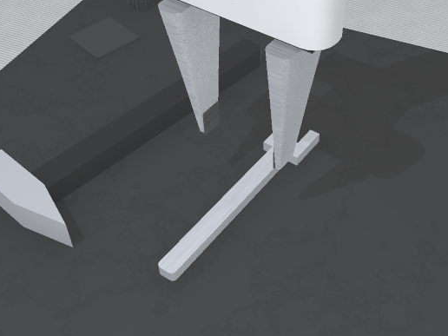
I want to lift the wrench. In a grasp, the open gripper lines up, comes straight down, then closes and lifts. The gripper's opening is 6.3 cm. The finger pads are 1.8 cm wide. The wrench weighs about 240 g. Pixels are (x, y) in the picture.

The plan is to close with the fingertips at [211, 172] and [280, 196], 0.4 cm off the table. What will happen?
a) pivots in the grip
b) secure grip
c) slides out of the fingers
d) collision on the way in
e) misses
b
